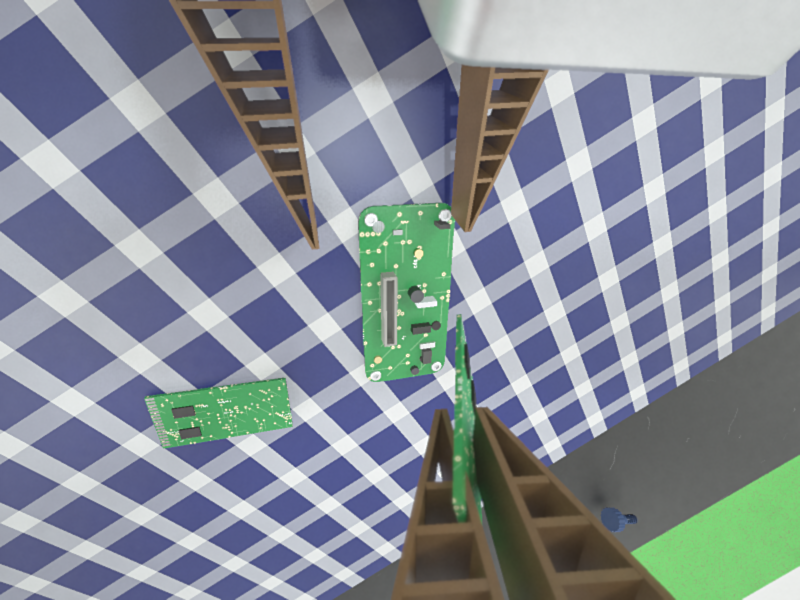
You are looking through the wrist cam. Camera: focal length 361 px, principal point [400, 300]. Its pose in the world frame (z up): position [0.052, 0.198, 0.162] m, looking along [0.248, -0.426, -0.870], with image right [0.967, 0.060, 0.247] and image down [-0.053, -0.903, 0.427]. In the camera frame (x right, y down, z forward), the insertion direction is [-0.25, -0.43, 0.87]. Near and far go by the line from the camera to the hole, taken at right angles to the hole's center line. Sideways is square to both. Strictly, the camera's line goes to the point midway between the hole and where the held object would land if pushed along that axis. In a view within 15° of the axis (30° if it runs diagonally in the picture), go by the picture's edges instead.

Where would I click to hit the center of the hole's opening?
[390, 313]

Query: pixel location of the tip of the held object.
[466, 355]

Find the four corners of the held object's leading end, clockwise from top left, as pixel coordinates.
[456, 314], [461, 313], [475, 392], [470, 392]

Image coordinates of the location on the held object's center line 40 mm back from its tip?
[468, 451]

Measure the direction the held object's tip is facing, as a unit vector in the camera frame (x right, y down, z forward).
[0.15, -0.46, 0.88]

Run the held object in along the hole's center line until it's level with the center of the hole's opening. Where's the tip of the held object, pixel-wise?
[417, 288]

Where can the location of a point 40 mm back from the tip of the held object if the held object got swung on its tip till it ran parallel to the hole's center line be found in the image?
[532, 446]

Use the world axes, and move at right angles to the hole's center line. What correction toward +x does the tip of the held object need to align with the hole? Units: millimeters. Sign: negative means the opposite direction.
-13

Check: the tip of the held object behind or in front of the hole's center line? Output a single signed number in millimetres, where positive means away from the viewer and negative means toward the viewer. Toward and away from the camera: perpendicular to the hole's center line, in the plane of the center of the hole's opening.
-5

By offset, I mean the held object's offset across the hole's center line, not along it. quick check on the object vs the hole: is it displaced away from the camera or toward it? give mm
toward the camera, 5 mm

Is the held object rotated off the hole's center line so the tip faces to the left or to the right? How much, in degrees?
Right, 21°

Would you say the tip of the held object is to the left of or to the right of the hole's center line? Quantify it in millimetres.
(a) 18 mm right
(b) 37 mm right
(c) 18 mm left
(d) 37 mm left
a

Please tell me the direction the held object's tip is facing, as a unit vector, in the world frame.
[0.38, 0.05, -0.92]

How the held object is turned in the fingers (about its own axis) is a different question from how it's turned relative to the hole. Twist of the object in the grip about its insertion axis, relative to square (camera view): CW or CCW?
CCW

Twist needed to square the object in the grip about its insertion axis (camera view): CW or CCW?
CW

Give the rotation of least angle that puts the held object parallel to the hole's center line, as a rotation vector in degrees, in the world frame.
[-3, 23, 0]

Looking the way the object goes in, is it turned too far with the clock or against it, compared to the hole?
Against it

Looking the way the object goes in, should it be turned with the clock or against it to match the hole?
With it

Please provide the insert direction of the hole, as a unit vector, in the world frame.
[0.00, 0.00, -1.00]
